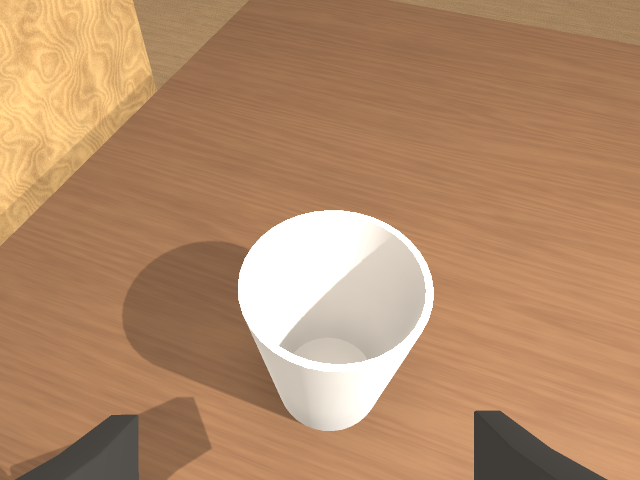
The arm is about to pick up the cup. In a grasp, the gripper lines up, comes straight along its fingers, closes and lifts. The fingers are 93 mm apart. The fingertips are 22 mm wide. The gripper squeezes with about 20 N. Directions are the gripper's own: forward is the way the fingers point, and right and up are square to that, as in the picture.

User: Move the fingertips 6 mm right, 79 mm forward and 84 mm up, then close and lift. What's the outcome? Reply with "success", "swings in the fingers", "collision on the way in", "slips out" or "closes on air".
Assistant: closes on air

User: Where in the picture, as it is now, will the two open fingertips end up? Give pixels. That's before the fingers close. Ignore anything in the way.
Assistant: (213, 182) and (426, 182)

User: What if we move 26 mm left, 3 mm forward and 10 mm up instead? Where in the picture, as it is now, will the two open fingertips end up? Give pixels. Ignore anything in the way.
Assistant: (46, 414) and (378, 410)

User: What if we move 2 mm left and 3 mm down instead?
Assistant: (130, 467) and (465, 463)

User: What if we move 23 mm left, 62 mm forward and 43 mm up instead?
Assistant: (131, 280) and (364, 279)

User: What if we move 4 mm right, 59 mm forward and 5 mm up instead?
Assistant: (199, 377) and (435, 375)

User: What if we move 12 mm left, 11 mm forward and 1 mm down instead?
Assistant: (111, 441) and (423, 437)
